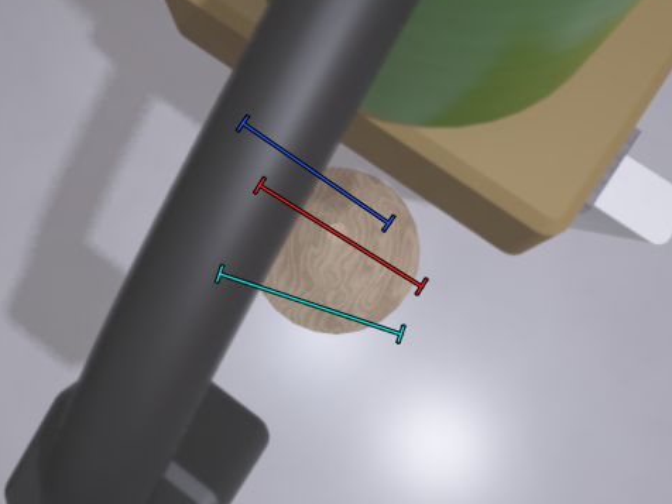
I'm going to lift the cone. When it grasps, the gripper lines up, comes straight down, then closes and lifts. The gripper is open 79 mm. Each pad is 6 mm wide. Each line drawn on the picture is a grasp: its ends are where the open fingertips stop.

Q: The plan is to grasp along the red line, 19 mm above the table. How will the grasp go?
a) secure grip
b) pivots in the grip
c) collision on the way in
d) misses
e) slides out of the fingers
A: e
